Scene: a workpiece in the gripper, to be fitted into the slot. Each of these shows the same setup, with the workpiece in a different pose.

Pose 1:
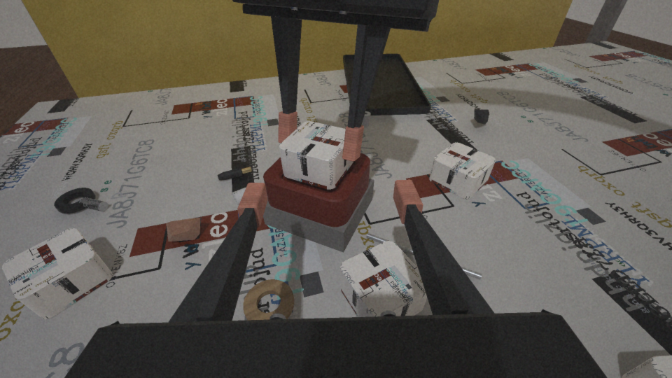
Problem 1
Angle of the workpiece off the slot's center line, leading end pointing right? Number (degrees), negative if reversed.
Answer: 0
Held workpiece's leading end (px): [319, 167]
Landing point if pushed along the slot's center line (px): [319, 167]

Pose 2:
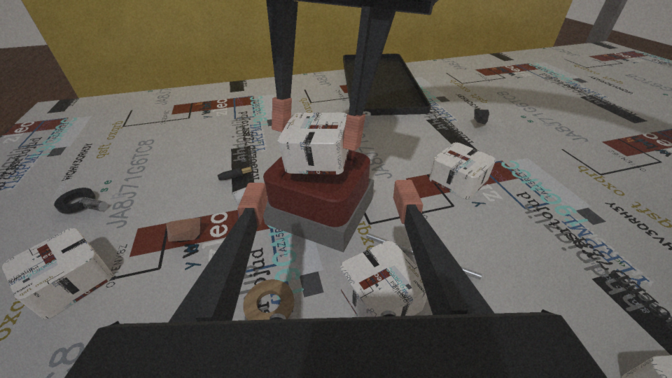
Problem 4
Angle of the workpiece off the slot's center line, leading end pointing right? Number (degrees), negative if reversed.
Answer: +4
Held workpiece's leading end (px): [318, 156]
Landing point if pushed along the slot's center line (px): [319, 167]

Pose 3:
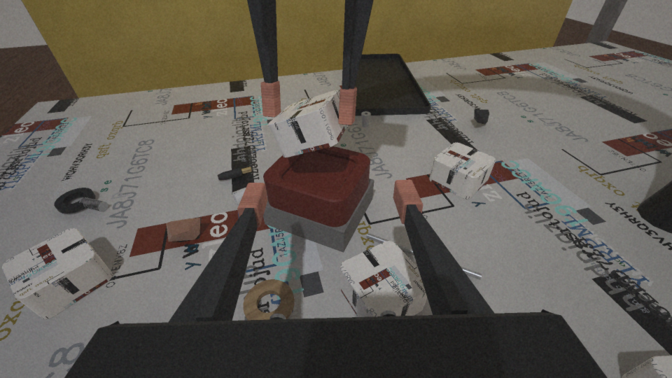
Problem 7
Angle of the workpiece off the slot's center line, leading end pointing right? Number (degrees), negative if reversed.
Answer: +19
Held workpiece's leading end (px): [317, 139]
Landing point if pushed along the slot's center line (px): [318, 165]

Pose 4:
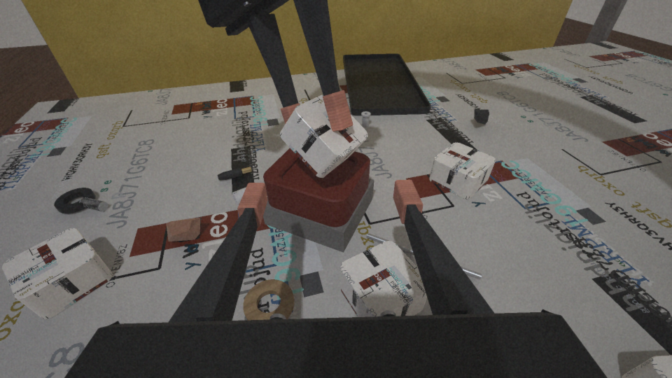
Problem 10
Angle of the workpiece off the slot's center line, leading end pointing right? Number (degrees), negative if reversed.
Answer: -31
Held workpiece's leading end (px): [316, 145]
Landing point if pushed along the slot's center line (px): [317, 169]

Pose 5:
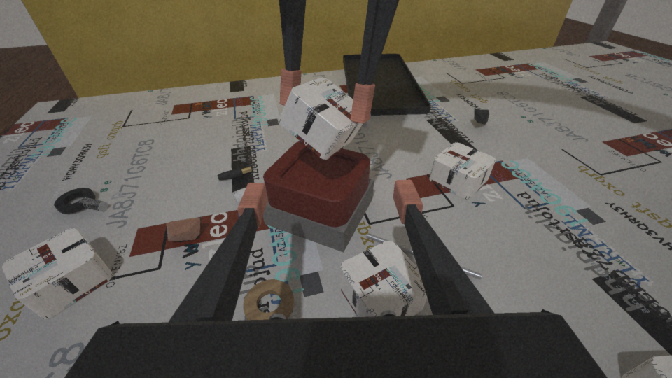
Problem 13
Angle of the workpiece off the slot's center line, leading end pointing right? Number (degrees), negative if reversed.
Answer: -26
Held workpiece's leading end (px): [317, 130]
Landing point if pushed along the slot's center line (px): [319, 167]

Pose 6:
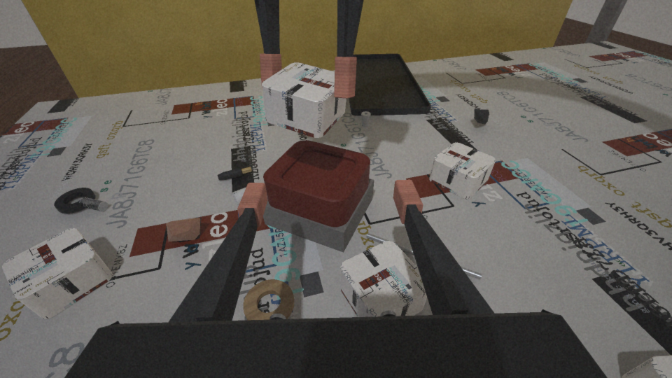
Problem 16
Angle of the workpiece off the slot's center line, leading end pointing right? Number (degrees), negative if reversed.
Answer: -4
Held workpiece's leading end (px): [306, 115]
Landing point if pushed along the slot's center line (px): [310, 165]

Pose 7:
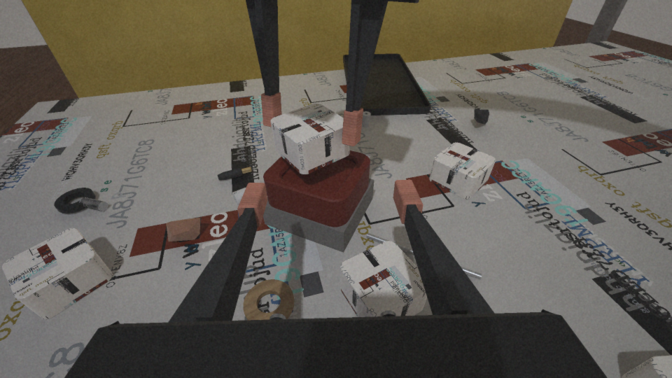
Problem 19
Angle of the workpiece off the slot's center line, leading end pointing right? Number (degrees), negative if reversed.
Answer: +1
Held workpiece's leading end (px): [312, 151]
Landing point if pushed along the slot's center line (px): [313, 165]
